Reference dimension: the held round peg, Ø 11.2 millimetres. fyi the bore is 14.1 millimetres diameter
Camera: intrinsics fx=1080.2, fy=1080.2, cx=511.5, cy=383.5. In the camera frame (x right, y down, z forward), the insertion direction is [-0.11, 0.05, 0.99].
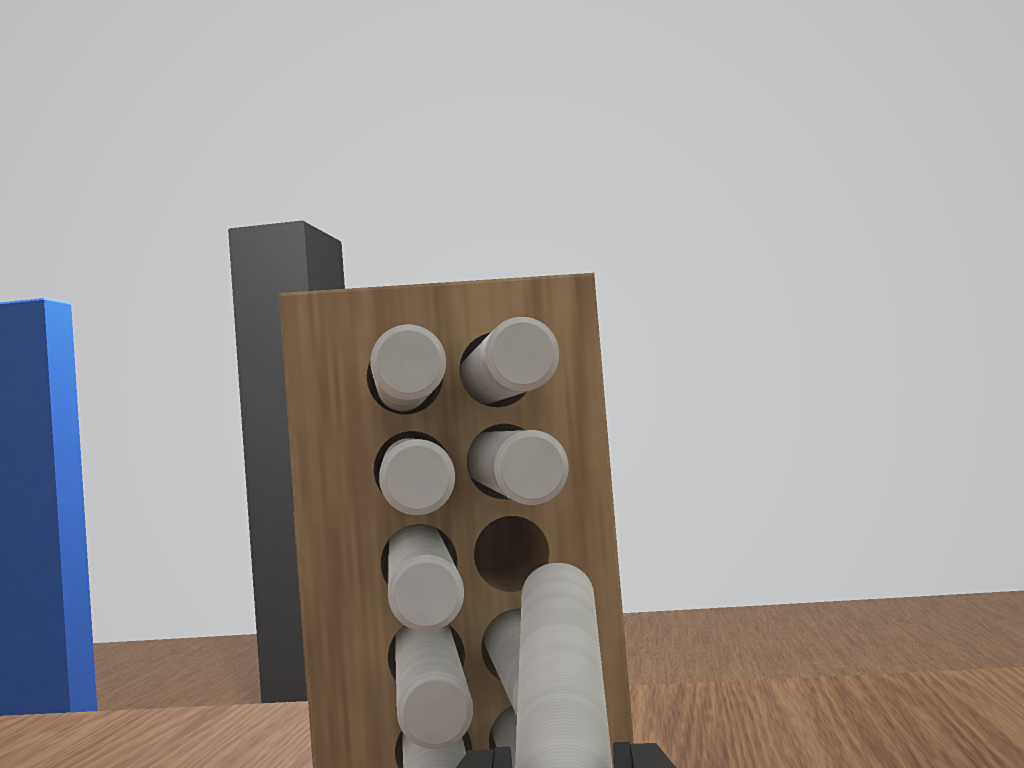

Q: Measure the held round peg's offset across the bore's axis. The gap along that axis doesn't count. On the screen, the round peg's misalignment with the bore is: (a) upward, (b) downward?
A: (b) downward
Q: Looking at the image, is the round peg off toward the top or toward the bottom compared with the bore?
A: It's off toward the bottom of the image.
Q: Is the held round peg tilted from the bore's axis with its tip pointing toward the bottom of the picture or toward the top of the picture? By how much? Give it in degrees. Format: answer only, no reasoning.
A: Up, 18 deg
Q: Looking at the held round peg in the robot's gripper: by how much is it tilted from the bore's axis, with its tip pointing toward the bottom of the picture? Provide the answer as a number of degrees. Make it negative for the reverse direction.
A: -18
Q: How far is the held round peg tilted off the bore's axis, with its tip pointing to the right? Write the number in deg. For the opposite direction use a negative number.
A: 8
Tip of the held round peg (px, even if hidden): (557, 593)
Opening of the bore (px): (511, 553)
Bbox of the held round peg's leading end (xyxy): [528, 566, 587, 620]
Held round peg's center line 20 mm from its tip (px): (559, 657)
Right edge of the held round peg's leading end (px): (587, 594)
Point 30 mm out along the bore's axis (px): (532, 574)
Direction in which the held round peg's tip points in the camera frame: [0.03, -0.26, 0.97]
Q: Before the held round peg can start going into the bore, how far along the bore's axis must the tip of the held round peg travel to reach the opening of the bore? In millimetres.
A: Hard to tell from nearly end-on: about 20 to 41 mm. A look from the side would help.
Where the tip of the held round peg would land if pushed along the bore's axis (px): (530, 568)
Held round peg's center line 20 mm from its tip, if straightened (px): (580, 614)
